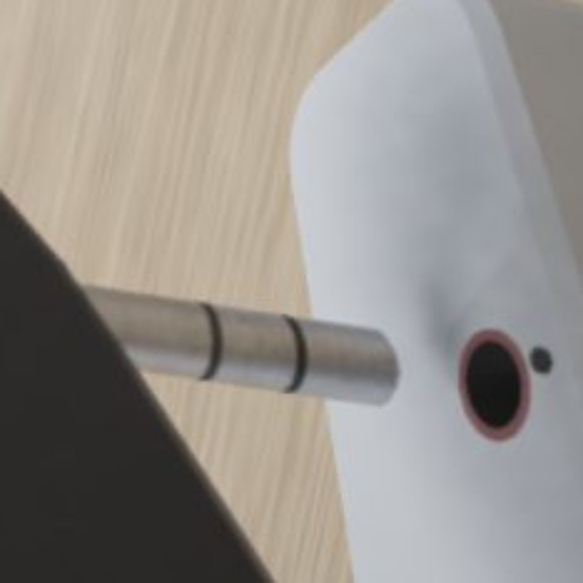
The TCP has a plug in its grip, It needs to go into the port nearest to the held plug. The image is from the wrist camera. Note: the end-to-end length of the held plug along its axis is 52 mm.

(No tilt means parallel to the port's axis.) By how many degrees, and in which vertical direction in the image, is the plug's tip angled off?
3.6° up
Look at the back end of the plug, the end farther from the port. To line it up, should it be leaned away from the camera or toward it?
Away
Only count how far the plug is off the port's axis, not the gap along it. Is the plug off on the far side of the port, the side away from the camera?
Yes
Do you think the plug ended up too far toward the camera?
No
